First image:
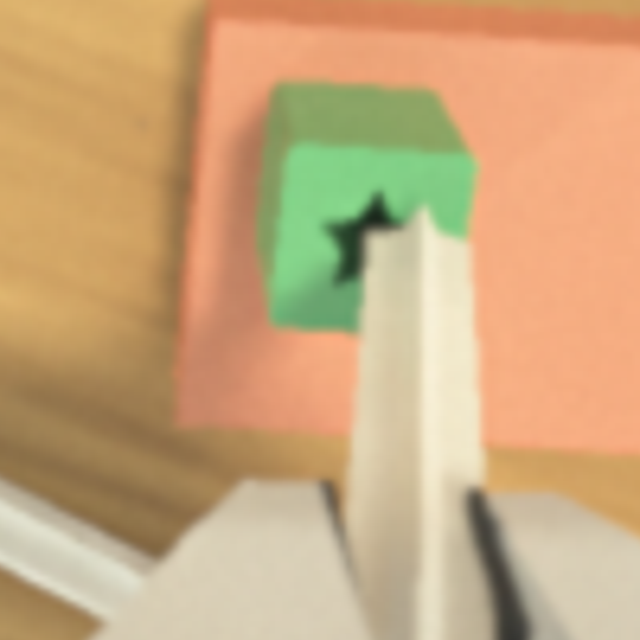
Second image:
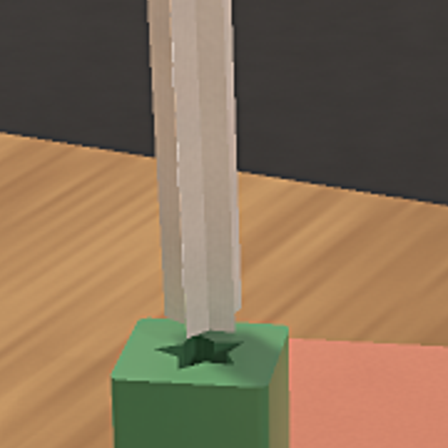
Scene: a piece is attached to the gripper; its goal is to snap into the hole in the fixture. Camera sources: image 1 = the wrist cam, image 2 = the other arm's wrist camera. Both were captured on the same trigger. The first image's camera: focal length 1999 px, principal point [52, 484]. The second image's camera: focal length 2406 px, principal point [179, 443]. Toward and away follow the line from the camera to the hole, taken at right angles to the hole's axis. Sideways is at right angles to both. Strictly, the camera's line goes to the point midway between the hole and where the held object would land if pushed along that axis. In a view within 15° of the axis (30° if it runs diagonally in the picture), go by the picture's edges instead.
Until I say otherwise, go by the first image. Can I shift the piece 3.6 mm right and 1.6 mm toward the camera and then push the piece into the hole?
Not yet. That move goes the wrong way. Tilt the piece's tail end 7° right and 3° away from the camera, pivoting on its tip. Shift the piece 3.6 mm left and 1.6 mm toward the camera. Then guide it straight in.
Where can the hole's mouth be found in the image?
[372, 244]
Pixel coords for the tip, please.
[417, 254]
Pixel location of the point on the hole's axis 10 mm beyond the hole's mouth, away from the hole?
[384, 280]
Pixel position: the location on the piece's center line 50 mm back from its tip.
[414, 483]
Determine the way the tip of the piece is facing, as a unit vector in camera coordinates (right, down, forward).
[0.17, -0.42, 0.89]
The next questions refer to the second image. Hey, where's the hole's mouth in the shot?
[201, 351]
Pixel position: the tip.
[205, 318]
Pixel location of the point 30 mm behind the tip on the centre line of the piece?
[195, 82]
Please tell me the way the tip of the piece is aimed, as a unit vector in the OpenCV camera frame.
[0.04, 0.83, 0.56]
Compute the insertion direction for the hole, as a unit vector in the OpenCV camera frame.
[0.03, 0.90, 0.44]
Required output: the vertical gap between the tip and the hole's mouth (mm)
2.4 mm
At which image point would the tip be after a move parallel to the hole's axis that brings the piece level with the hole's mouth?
[205, 337]
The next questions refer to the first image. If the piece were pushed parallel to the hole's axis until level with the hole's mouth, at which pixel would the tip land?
[414, 245]
